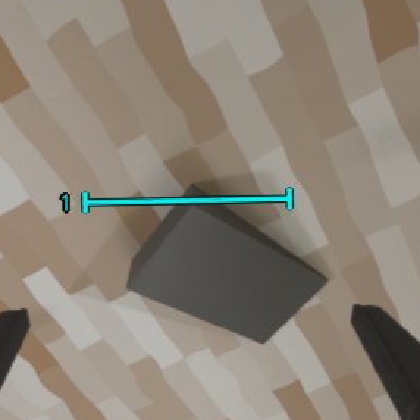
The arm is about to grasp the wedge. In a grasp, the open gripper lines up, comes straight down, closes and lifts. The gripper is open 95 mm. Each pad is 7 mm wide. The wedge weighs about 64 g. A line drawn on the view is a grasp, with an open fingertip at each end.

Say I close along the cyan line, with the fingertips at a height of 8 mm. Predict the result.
It slips out as the fingers close.
